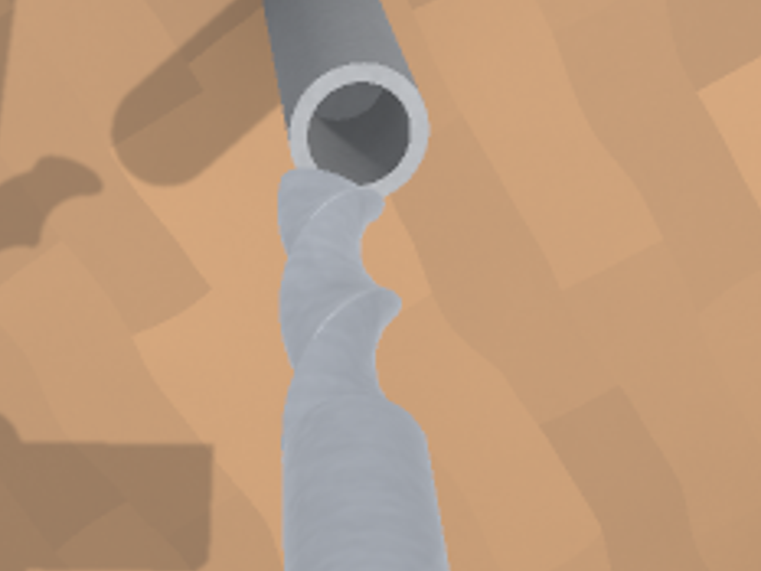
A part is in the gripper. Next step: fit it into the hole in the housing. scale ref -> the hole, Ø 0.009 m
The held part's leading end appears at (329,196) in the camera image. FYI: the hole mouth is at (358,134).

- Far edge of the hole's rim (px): (371,183)
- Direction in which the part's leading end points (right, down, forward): [0.06, -0.55, 0.84]
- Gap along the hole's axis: 20 mm
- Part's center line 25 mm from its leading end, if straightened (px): (357,319)
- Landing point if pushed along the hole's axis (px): (312,122)
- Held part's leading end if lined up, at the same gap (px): (381,210)

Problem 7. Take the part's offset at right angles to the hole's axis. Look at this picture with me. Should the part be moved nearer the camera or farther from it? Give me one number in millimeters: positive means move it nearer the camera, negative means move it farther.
-2 mm

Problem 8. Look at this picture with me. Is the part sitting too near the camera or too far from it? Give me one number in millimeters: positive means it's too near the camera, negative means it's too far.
+2 mm

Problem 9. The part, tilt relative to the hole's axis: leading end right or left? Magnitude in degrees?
2° right

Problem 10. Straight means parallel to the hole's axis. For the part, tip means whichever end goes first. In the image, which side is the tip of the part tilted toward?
Right
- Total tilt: 2°
